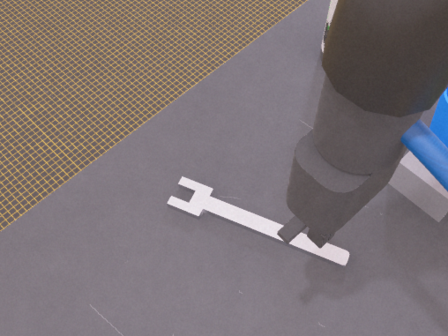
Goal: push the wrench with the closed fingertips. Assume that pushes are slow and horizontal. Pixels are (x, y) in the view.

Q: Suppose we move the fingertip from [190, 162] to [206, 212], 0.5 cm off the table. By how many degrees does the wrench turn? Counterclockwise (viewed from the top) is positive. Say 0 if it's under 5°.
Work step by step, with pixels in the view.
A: In the view, it goes mostly down.
The center of mass is at [250, 221].
The push's line passes left of the center of mass.
Pushing down, left of the center of mass, turns it counterclockwise.
Answer: 19
